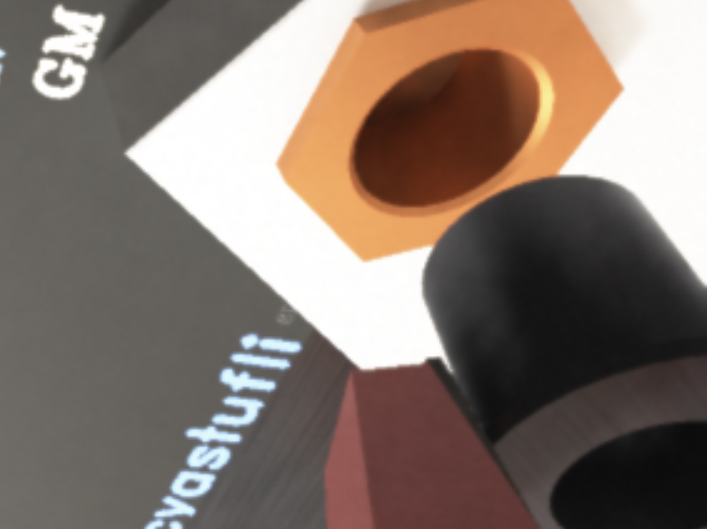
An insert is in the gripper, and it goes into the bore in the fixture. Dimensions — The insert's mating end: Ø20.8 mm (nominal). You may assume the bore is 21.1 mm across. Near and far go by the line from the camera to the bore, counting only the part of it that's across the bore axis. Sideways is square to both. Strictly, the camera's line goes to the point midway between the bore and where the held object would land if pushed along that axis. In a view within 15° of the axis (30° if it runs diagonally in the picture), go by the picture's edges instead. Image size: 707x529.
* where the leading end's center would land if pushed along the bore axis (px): (437, 136)
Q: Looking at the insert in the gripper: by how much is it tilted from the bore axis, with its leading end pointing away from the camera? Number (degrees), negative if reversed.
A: 7
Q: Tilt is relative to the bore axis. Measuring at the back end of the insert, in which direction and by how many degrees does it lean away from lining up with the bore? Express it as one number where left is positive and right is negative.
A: +4°
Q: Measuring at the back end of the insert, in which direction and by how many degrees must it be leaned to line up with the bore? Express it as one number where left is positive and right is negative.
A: -4°
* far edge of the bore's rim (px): (485, 188)
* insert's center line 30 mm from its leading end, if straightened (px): (699, 491)
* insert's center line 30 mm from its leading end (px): (653, 482)
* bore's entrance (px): (448, 137)
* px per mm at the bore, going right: 9.8
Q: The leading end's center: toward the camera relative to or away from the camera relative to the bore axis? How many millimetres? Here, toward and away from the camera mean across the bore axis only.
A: toward, 1 mm
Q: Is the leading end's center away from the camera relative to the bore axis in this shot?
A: no
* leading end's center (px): (532, 265)
